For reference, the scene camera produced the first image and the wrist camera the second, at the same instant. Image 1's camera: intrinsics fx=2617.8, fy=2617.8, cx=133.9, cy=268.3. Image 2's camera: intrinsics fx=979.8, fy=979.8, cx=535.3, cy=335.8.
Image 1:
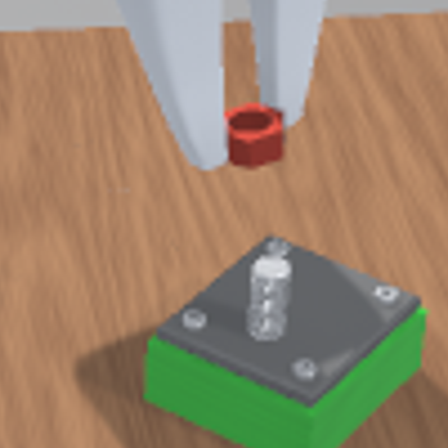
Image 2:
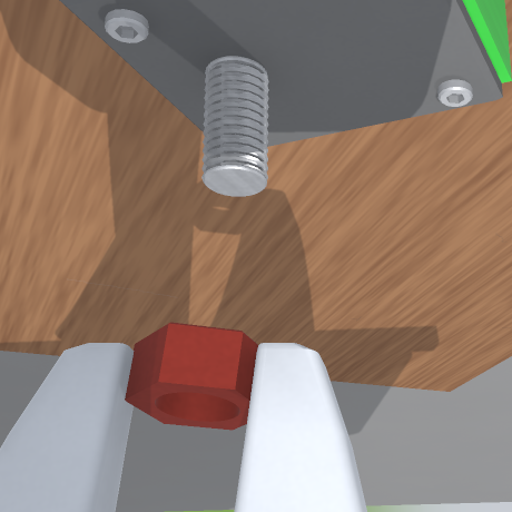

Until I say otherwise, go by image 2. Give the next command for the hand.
Swing the grasped nut's rear end 6 degrees right and 4 degrees farther from the camera, pivoting on its leading end. Shift the grasped nut 2.7 mm right and 7.0 mm farther from the camera. Then slide it straight on.
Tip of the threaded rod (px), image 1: (272, 266)
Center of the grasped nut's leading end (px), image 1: (252, 150)
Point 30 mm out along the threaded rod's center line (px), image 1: (283, 142)
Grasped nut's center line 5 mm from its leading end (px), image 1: (251, 129)
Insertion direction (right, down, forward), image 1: [-0.04, 0.81, 0.58]
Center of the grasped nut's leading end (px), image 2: (206, 349)
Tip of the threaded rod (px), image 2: (235, 183)
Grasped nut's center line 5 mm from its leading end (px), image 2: (200, 391)
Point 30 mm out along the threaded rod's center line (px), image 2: (230, 415)
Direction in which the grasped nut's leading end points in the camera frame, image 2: [0.00, -0.91, 0.42]
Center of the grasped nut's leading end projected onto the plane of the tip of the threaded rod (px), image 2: (212, 153)
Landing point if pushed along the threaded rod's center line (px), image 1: (244, 251)
